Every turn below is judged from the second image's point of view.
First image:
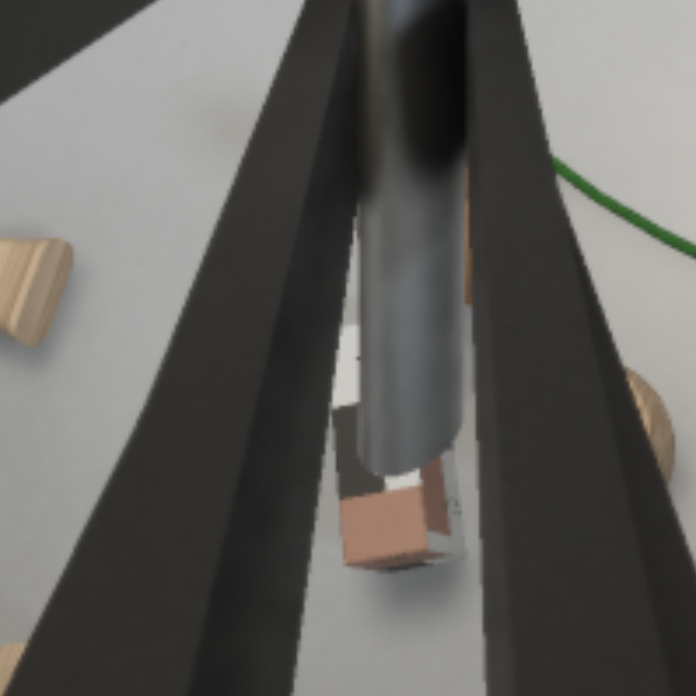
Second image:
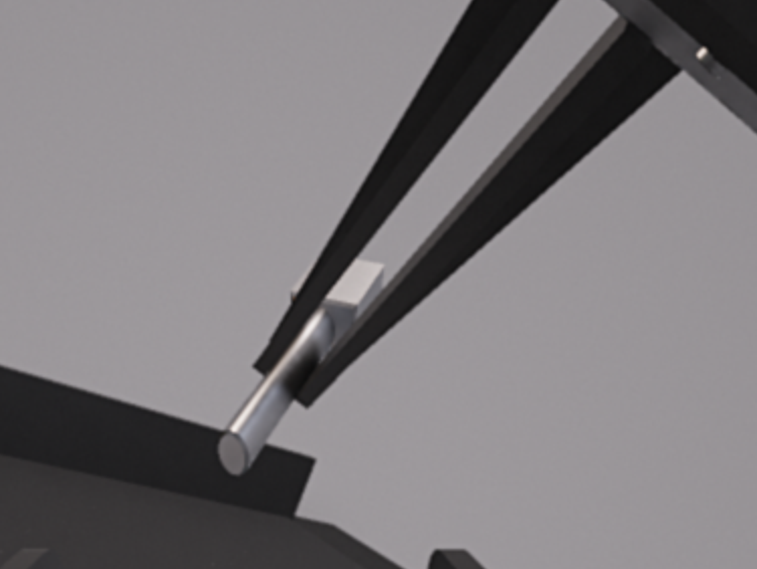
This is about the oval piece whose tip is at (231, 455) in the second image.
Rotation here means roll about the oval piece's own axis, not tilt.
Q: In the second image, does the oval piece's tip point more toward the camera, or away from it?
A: toward
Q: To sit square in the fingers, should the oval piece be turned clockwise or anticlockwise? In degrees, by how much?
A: clockwise, 32°
